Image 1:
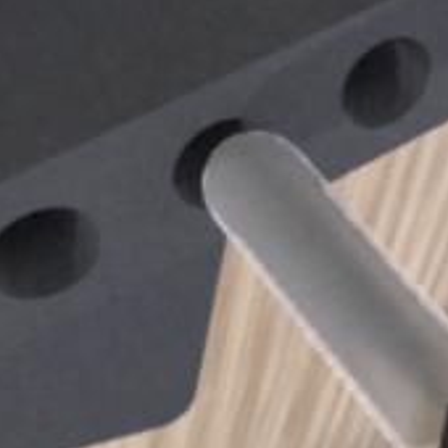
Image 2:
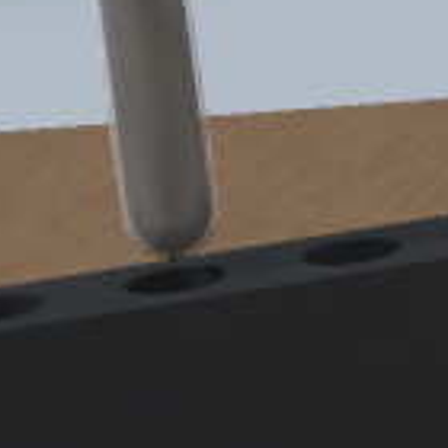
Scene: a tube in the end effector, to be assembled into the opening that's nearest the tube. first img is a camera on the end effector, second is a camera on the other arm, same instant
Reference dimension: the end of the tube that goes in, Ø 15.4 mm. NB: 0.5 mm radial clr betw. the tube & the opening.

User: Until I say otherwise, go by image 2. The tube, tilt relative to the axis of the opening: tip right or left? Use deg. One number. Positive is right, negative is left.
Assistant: -1
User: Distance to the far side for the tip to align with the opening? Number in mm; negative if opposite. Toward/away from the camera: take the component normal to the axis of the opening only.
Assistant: -3.7
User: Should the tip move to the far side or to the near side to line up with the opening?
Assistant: Near side
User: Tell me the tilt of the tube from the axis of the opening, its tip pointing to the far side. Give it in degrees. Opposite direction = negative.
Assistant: 1
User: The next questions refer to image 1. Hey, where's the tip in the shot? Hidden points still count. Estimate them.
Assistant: [232, 155]
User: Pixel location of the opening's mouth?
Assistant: [224, 164]
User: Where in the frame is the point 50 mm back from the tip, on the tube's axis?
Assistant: [428, 388]
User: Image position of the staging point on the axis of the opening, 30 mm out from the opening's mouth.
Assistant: [327, 293]
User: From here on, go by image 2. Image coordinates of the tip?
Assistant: [177, 256]
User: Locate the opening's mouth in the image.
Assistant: [175, 279]
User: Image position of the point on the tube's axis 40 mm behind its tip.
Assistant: [143, 10]
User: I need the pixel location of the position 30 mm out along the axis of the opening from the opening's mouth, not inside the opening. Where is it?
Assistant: [146, 95]
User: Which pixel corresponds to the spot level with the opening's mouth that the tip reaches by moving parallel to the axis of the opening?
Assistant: [179, 273]
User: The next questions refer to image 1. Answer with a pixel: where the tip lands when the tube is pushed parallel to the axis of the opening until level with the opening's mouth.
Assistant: [223, 144]
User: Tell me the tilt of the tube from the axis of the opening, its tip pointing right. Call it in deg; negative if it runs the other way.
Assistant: -1
